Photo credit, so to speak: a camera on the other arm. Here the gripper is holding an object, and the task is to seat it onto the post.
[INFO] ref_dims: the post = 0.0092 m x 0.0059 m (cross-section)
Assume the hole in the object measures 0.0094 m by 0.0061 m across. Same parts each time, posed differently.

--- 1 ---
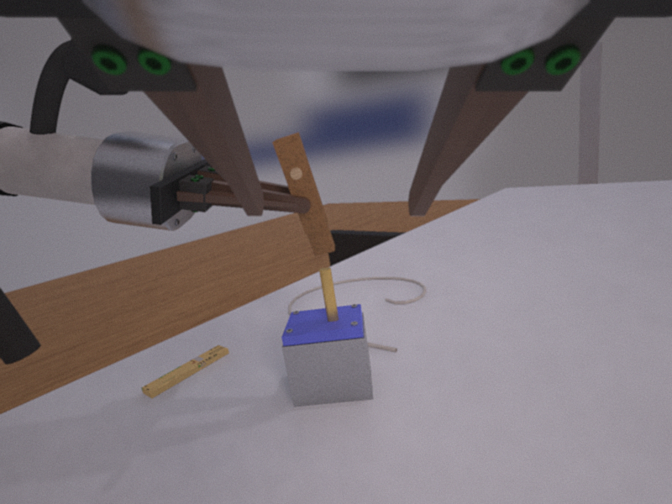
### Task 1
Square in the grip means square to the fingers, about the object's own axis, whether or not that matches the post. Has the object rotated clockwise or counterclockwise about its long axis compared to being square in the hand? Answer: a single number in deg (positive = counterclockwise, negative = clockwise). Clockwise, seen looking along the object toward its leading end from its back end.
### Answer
0
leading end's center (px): (325, 250)

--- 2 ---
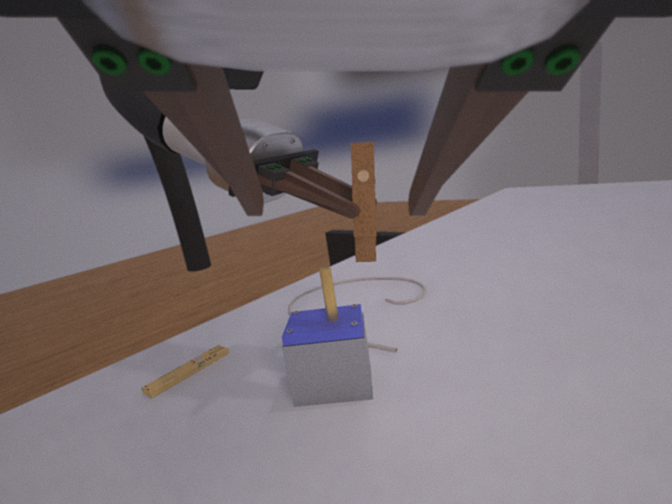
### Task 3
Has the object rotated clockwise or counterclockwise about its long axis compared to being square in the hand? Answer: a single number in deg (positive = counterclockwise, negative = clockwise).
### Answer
30
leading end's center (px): (365, 261)

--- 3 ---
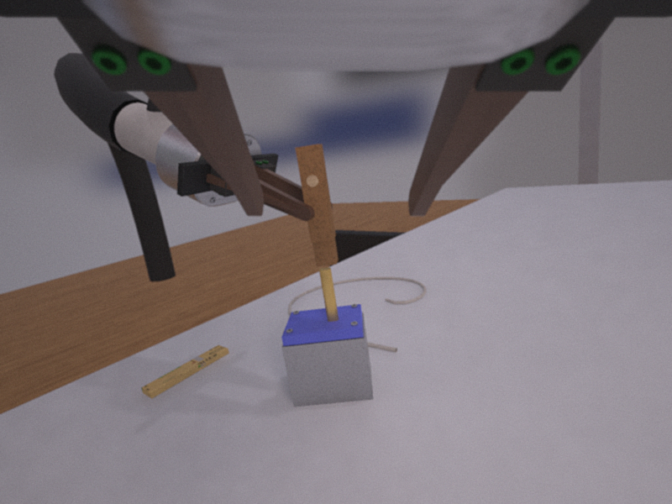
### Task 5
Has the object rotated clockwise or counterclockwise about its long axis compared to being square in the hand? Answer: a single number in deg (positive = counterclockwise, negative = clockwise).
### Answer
24
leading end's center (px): (327, 263)

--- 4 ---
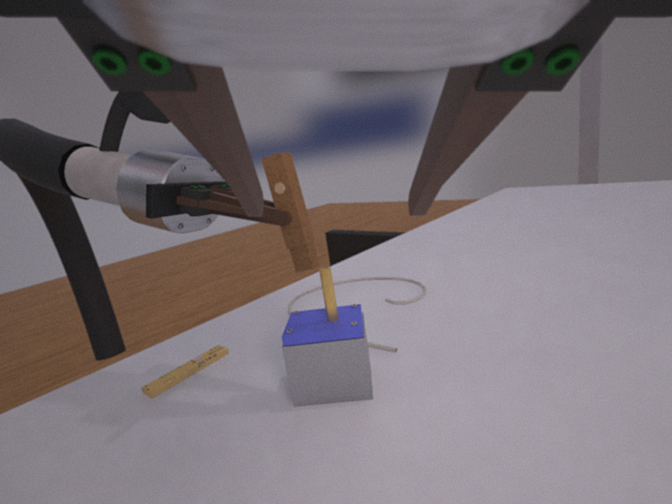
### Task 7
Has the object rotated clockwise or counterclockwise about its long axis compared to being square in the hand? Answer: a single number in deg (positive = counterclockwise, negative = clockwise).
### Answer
0
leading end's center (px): (307, 268)

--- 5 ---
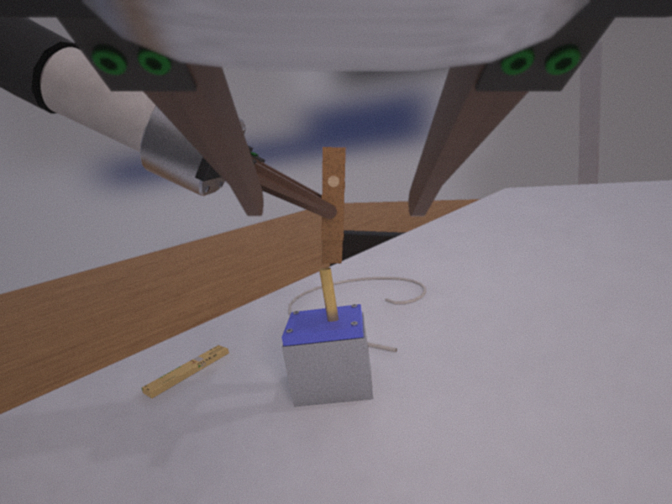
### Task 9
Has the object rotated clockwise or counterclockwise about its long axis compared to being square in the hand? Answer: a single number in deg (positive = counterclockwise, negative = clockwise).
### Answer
0
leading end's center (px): (331, 261)

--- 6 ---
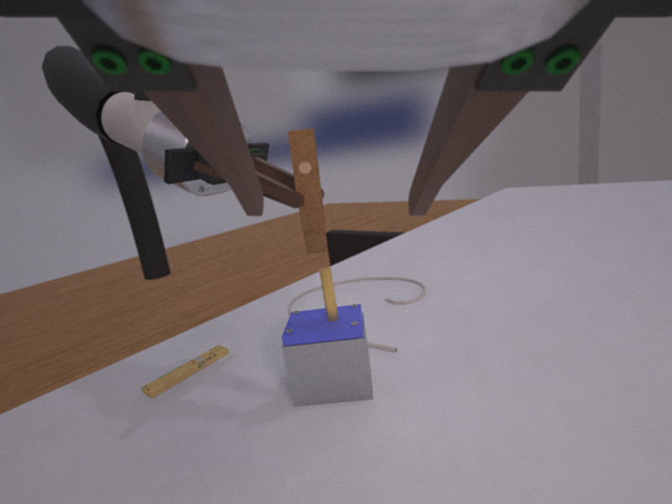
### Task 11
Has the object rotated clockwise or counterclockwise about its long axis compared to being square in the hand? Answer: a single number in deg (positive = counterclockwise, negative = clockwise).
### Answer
30
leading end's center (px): (317, 250)

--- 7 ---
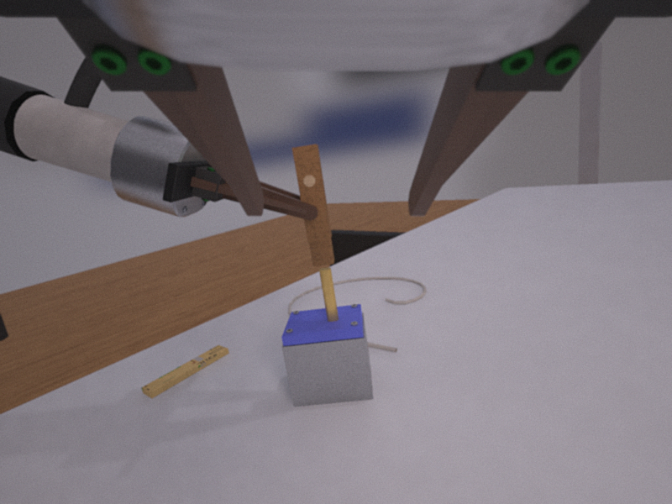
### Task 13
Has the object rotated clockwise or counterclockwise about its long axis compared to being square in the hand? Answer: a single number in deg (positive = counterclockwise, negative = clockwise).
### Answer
0
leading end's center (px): (324, 263)

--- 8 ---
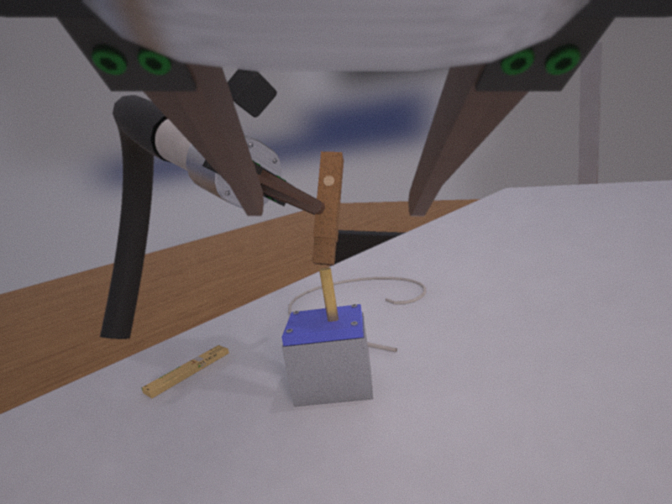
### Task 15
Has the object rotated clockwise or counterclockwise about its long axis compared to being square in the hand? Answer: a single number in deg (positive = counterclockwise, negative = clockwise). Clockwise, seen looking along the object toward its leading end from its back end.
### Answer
20
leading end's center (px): (323, 264)
